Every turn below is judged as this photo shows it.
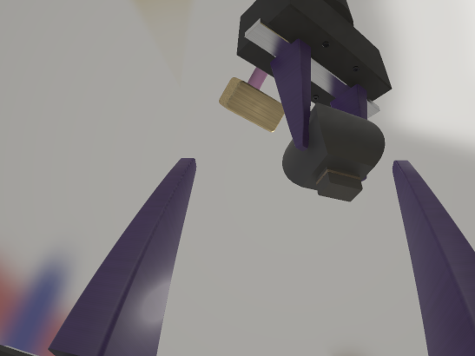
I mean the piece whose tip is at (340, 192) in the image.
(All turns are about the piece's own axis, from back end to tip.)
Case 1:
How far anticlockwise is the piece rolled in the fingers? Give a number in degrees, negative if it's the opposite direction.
17
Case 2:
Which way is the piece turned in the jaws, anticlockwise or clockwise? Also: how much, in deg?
anticlockwise, 17 degrees
